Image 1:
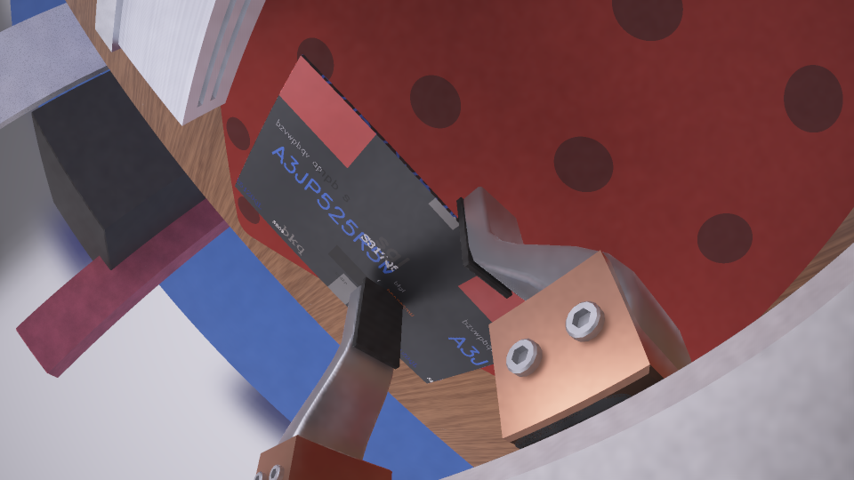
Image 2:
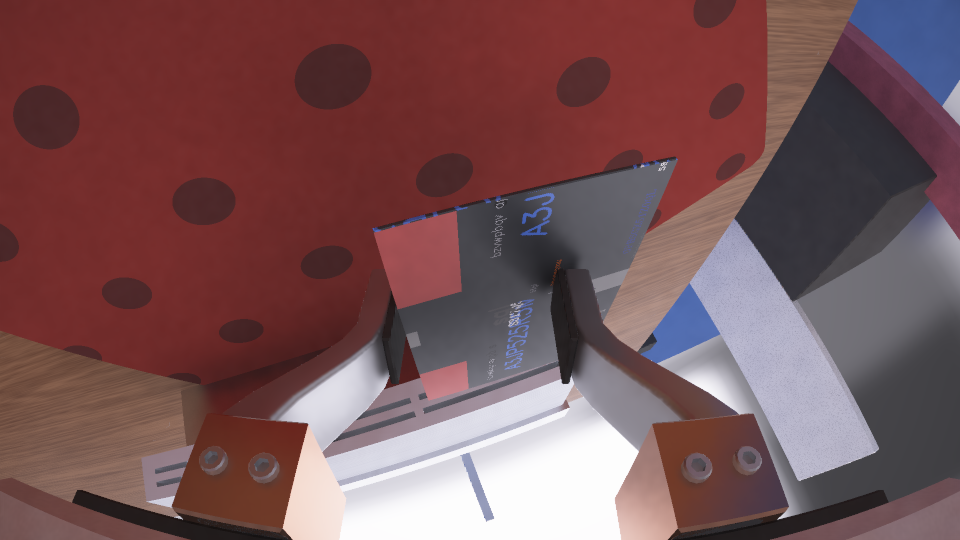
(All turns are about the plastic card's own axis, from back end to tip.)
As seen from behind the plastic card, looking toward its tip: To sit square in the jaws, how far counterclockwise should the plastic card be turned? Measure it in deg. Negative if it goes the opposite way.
-18.2
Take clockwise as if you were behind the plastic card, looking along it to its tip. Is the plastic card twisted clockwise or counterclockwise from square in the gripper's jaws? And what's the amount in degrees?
Counterclockwise, 18.2°
